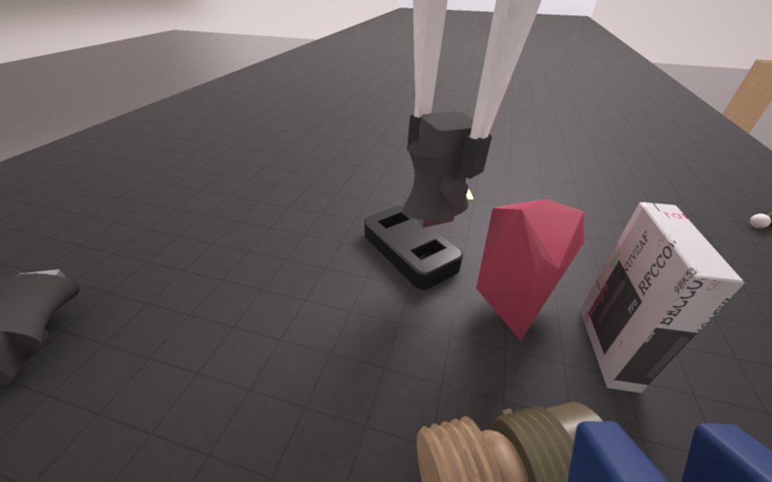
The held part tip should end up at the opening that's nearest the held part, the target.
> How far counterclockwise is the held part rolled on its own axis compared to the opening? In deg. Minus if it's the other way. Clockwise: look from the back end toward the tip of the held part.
-12
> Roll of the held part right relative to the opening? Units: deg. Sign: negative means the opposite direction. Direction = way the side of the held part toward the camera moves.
-12
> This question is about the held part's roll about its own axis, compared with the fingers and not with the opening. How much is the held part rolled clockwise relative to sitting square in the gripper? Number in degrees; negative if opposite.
23
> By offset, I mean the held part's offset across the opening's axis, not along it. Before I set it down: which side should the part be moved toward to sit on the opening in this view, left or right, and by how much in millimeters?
Left, 1.1 millimeters
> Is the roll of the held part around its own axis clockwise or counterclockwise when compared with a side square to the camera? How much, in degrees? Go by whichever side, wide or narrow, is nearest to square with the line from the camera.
Counterclockwise, 33°
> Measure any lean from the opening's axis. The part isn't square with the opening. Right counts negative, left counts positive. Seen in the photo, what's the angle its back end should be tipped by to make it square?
2°
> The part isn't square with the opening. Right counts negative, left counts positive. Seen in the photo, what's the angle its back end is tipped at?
-2°
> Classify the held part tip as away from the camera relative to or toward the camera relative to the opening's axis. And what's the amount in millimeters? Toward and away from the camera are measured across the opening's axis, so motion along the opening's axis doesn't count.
Toward, 4.1 mm
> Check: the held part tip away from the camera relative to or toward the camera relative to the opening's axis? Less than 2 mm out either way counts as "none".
Toward
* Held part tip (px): [433, 220]
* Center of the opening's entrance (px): [428, 248]
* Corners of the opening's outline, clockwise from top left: [410, 250], [435, 238], [446, 247], [421, 259]
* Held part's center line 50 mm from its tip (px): [447, 138]
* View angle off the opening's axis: 50°
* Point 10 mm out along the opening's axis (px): [429, 236]
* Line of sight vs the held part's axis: 55°
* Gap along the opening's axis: 25.8 mm
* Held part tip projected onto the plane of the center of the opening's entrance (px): [429, 253]
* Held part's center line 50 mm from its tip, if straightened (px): [443, 137]
